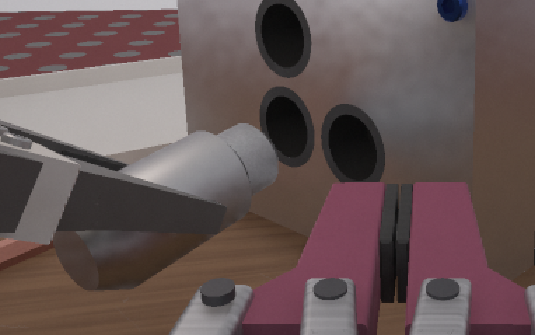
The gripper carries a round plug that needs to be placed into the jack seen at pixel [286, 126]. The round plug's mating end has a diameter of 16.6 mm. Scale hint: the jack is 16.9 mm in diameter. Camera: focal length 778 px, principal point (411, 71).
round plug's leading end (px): (260, 150)
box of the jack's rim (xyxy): [266, 96, 307, 157]
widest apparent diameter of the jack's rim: 63 px
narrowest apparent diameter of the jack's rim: 39 px
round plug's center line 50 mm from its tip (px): (75, 257)
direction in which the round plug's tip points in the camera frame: [0.58, -0.34, 0.74]
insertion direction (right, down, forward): [0.65, -0.19, 0.73]
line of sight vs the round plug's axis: 54°
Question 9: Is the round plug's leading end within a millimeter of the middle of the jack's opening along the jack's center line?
no
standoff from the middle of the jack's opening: 17 mm
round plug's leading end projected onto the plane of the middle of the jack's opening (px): (311, 133)
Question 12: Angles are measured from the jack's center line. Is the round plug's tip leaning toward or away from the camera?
It's leaning away from the camera.
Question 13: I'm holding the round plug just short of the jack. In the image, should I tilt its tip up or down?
Down
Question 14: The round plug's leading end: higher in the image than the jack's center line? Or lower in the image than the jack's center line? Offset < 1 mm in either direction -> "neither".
lower
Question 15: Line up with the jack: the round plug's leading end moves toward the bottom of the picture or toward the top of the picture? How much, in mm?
up, 4 mm
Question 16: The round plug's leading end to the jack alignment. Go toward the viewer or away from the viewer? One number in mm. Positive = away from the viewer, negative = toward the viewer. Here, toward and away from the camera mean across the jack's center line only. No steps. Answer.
9
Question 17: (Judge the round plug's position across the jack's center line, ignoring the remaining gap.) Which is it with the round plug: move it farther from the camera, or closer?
Move it farther from the camera, 9 mm.
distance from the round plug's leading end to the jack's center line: 10 mm
